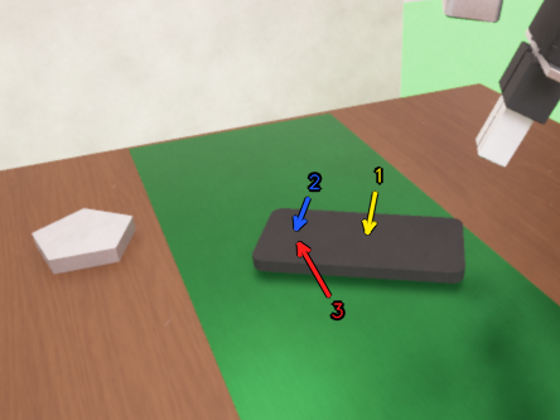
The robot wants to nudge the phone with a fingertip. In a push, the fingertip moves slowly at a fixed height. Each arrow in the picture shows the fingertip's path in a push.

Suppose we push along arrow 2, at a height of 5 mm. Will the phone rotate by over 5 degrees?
Yes.
